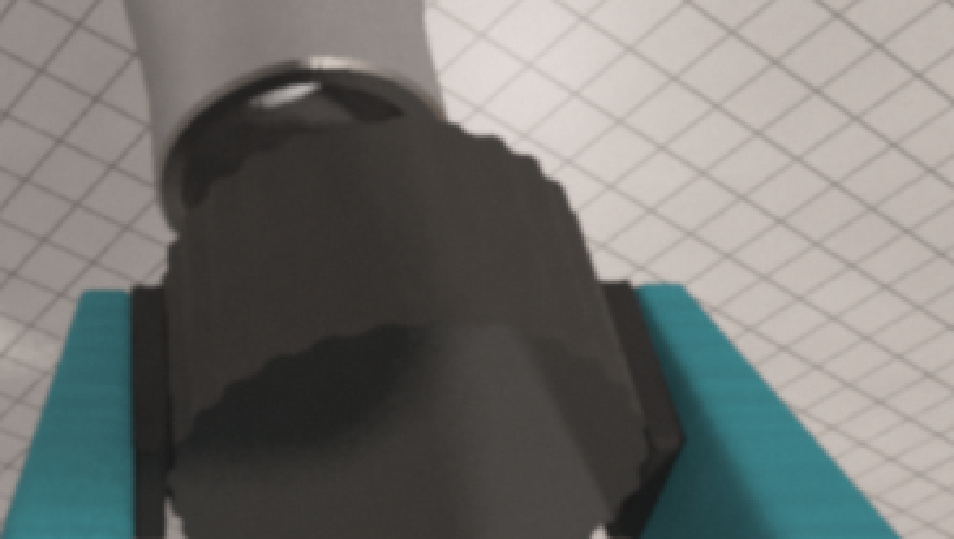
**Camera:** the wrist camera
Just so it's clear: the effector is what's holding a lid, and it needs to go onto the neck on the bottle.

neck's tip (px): [303, 180]
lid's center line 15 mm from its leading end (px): [395, 449]
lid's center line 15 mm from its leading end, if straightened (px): [400, 457]
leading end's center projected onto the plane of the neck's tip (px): [350, 196]

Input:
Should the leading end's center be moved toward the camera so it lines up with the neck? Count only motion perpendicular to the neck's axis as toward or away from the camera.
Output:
yes

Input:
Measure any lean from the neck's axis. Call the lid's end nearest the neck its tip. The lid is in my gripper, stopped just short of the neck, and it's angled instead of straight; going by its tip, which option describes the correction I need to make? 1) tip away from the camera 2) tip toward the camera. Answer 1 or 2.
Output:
2

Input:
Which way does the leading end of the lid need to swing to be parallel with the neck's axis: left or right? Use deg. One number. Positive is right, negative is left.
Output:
-1

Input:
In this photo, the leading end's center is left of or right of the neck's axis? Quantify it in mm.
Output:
right, 3.1 mm

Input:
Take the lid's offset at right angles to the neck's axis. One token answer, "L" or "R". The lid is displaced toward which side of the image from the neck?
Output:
R
